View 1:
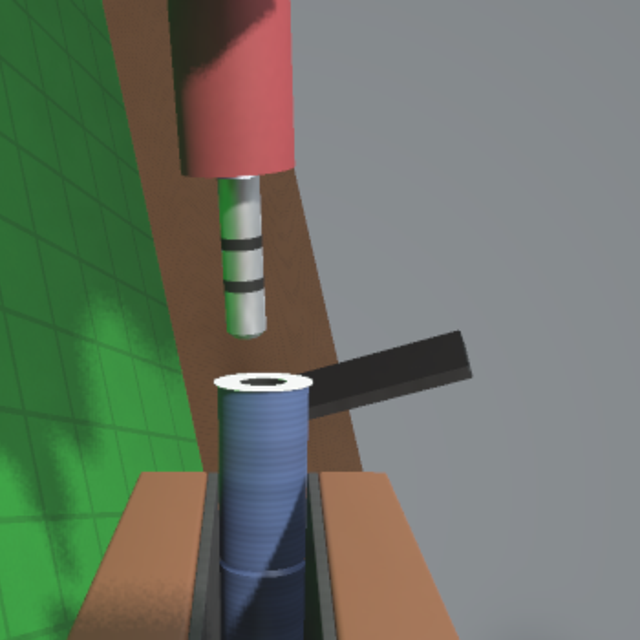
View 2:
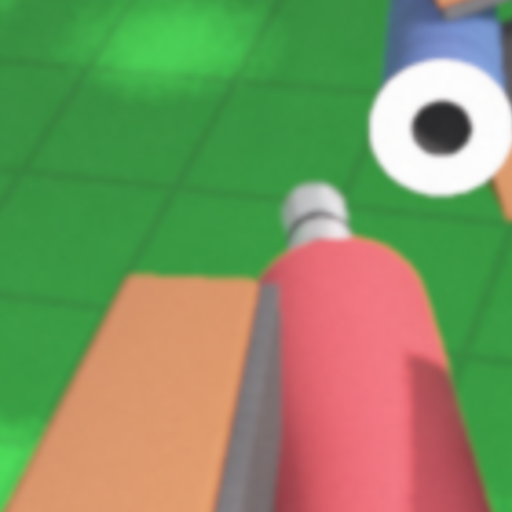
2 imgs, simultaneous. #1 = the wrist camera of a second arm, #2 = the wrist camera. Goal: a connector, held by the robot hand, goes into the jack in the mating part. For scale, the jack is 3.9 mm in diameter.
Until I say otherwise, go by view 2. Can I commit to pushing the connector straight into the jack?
No. Swing the connector's tail end 9° left, pivoting on its tip. Move the connector 7.1 mm right and 4.5 mm towards the camera. Then slide it straight in.
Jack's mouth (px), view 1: (263, 382)
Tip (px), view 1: (246, 335)
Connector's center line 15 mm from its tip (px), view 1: (236, 156)
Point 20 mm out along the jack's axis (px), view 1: (264, 116)
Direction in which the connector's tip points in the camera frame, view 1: [0.07, 0.90, 0.43]
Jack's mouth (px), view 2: (441, 128)
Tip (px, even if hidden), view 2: (312, 208)
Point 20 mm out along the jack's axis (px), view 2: (439, 283)
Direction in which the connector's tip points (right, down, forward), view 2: [-0.10, -0.49, 0.87]
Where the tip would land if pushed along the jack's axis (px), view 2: (315, 189)
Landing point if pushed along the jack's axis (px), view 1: (246, 365)
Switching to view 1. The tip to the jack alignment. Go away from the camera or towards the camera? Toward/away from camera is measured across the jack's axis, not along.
Towards
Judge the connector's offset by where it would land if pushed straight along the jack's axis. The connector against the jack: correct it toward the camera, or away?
toward the camera
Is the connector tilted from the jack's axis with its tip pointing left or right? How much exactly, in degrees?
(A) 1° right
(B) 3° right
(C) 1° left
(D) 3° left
B
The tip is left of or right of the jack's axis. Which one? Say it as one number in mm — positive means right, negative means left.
-1.4
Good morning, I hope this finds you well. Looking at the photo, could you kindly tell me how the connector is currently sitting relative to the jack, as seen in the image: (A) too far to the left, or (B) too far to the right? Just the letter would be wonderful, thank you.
A
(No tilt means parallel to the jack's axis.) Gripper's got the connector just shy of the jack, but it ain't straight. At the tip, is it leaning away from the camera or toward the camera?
Away
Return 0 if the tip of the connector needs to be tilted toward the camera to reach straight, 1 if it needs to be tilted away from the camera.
0
